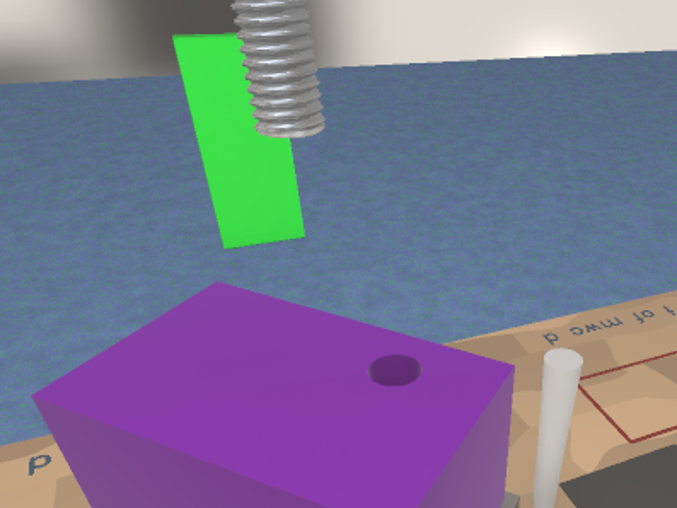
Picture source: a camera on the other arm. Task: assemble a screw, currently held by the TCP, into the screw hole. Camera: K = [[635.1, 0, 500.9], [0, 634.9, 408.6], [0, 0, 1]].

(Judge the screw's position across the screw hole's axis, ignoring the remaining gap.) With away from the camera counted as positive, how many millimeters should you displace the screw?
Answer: 6 mm
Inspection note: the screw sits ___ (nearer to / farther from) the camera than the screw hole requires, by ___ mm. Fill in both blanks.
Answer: Nearer to, 6 mm
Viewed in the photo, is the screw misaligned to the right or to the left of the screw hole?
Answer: Left
